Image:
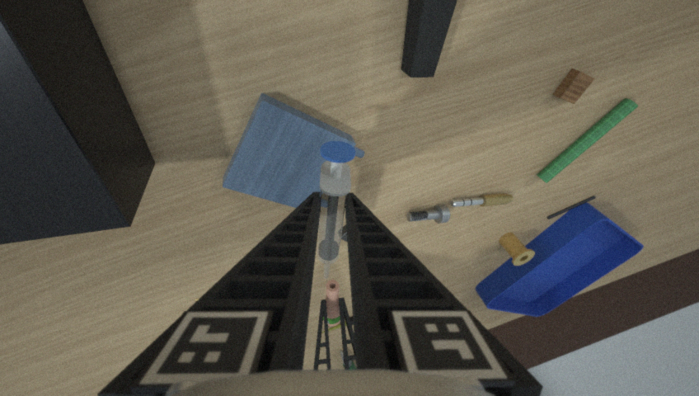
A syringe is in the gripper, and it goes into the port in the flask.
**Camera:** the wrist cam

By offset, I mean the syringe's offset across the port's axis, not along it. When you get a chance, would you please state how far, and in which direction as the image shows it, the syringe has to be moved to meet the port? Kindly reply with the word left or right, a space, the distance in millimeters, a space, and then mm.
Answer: right 4.8 mm

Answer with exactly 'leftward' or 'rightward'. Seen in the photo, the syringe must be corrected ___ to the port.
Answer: rightward

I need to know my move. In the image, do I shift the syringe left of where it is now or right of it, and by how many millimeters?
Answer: Right of it, 4.8 mm

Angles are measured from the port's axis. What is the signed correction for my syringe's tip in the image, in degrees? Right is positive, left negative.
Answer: 3°
